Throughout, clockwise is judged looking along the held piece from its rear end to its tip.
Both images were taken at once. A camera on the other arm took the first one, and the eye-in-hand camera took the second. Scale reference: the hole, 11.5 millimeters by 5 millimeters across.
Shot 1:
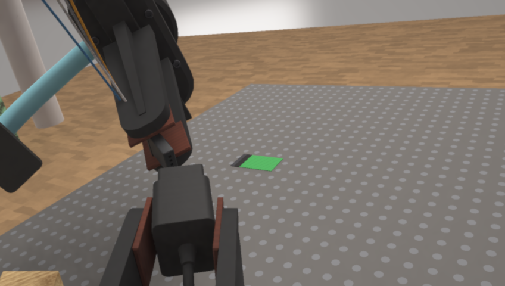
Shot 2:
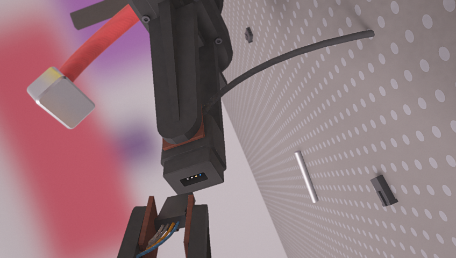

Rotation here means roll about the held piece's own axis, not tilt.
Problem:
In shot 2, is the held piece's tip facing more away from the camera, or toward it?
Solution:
Away
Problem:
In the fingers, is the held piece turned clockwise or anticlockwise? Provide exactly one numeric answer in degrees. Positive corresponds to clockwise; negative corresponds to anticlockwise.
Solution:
-14
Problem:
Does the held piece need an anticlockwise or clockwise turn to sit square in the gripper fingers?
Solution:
Clockwise
